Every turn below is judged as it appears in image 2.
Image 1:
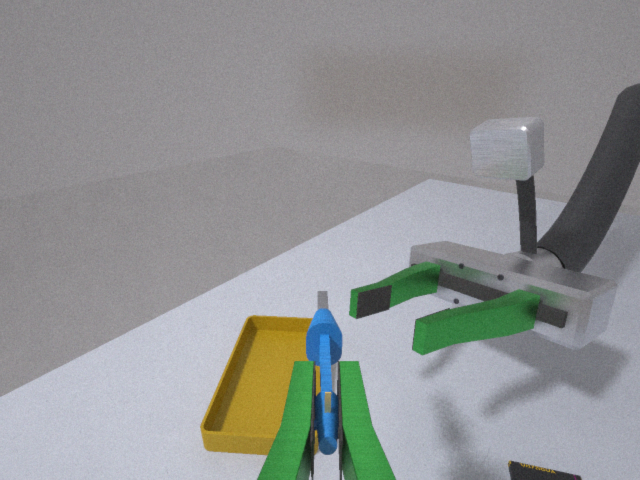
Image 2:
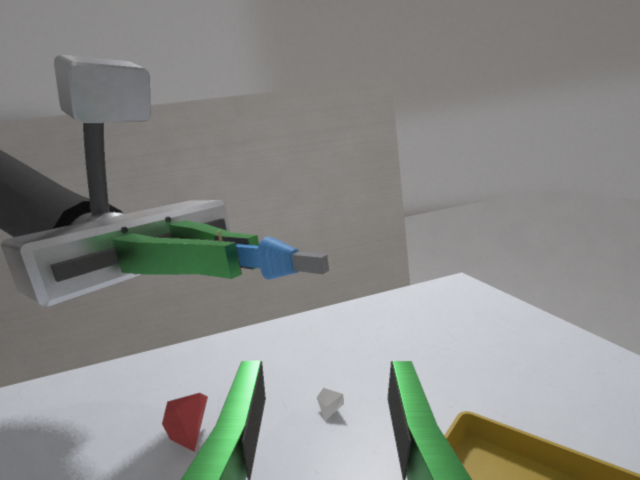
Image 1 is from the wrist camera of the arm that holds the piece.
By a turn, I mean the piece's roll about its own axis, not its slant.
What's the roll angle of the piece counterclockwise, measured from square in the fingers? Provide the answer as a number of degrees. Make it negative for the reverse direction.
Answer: 1.0
